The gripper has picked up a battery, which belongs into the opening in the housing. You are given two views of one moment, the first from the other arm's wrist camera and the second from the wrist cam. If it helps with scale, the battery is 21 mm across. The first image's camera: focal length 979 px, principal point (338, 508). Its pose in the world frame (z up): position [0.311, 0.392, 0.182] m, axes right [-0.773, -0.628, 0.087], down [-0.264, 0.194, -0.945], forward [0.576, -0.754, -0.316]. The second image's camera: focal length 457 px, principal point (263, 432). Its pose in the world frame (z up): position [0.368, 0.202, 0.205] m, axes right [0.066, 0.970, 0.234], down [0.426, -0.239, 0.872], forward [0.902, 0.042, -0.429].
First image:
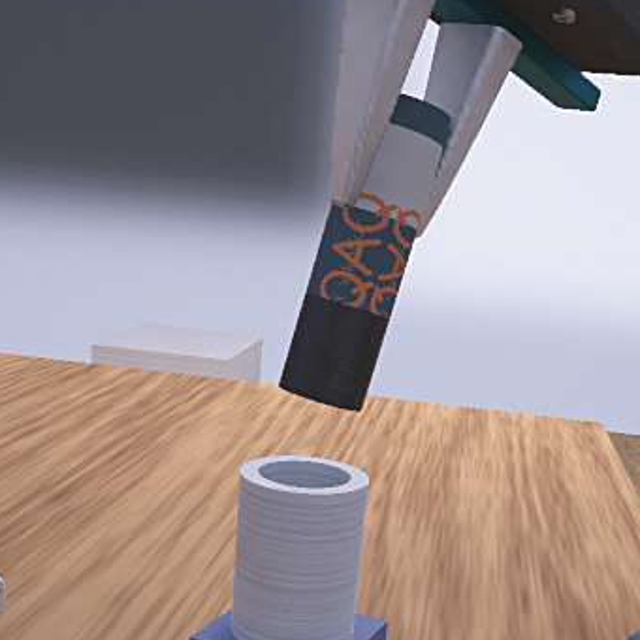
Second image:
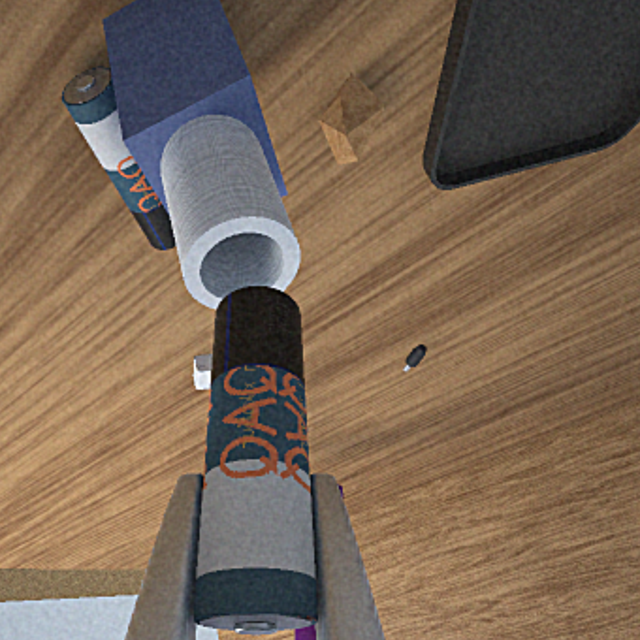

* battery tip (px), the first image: (319, 399)
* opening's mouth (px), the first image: (304, 473)
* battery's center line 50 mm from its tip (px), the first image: (381, 192)
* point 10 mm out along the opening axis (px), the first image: (307, 434)
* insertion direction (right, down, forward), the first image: [-0.09, 0.94, 0.32]
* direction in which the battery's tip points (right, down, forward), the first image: [-0.29, 0.94, 0.18]
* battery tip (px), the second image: (258, 317)
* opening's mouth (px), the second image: (242, 269)
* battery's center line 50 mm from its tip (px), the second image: (256, 511)
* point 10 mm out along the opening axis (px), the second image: (251, 296)
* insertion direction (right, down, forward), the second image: [-0.23, -0.87, 0.43]
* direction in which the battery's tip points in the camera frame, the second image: [0.00, -0.87, 0.50]
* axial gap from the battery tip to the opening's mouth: 19 mm
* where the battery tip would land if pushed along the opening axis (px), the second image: (241, 261)
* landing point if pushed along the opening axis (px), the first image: (313, 476)

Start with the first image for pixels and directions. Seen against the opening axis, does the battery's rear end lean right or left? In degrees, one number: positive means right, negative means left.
12.0

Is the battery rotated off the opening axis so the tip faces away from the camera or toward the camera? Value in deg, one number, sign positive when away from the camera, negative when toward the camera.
-7.3

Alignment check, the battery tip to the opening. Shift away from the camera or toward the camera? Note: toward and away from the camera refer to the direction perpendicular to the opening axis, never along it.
away

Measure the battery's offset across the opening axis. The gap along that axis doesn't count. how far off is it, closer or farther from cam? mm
closer, 2 mm

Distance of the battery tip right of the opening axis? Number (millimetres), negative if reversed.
2

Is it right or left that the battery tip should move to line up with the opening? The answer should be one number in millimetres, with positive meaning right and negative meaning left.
-2
